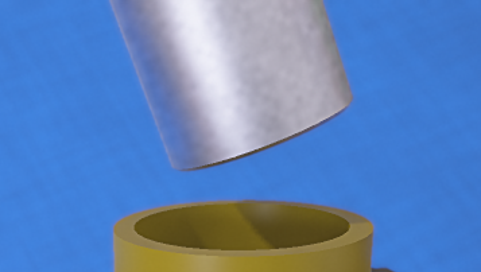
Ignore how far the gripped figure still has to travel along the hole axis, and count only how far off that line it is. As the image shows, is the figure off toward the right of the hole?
Yes
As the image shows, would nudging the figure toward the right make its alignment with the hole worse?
Yes
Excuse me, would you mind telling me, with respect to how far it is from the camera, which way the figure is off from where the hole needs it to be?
Too far from the camera
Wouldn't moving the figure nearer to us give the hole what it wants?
Yes
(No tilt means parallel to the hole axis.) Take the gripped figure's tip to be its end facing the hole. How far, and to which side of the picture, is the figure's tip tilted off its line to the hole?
20° to the right
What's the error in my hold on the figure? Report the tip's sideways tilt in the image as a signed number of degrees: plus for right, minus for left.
20°
